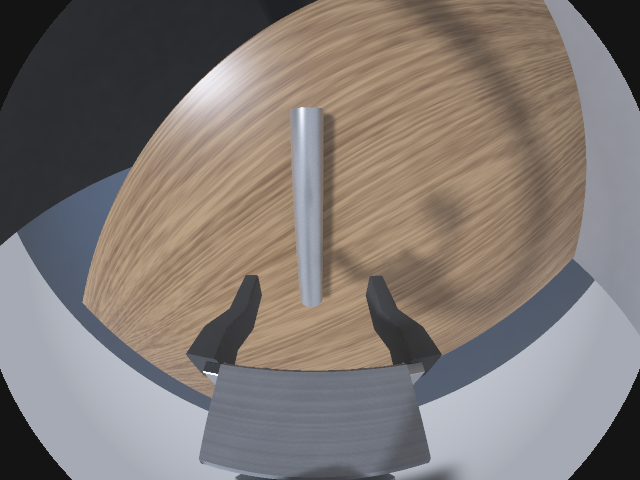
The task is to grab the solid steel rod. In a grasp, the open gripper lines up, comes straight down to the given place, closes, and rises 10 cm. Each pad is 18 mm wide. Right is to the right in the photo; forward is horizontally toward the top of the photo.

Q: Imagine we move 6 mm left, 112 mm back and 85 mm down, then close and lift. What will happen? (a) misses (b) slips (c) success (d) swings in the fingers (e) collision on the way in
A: a

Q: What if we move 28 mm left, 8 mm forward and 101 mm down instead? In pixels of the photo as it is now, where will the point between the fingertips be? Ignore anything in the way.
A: [287, 213]

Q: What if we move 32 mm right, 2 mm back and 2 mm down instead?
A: [363, 285]

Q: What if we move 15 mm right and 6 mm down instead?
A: [336, 280]

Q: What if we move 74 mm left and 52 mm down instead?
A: [229, 245]
